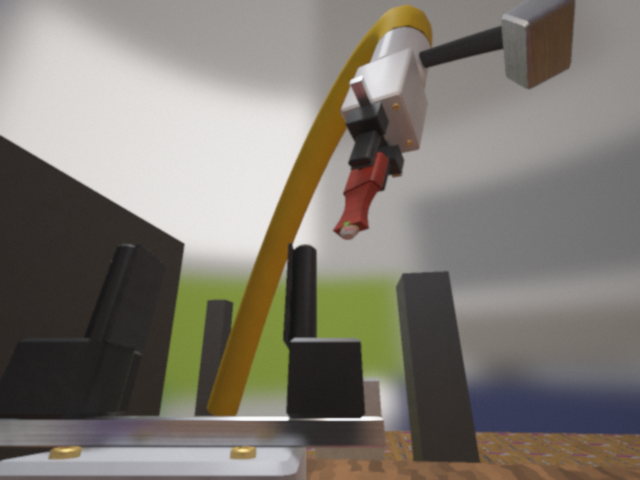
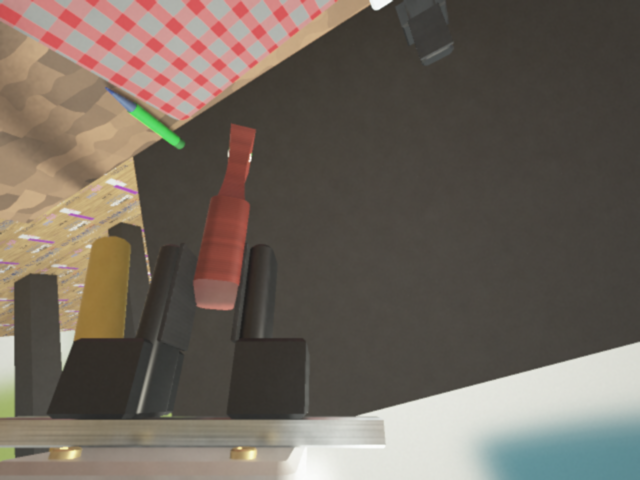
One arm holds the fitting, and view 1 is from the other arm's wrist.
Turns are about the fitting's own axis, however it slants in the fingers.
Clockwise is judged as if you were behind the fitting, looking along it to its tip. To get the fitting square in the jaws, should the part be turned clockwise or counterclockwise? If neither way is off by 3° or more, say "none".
counterclockwise

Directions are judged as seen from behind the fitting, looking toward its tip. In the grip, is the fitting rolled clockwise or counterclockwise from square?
clockwise
